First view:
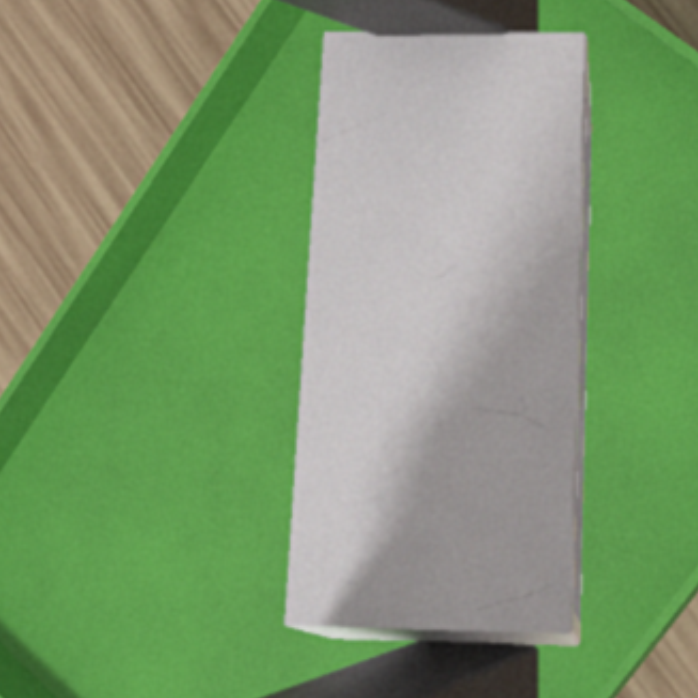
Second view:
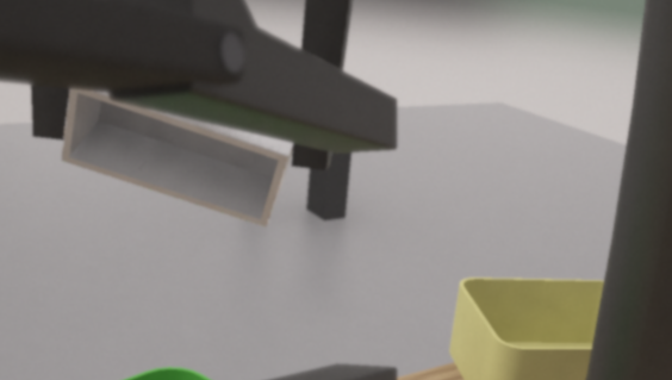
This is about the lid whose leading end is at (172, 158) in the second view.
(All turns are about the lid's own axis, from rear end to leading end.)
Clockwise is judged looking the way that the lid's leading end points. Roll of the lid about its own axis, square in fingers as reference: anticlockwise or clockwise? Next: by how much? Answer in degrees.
13 degrees anticlockwise
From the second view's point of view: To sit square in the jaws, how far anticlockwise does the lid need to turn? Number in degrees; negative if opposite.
13
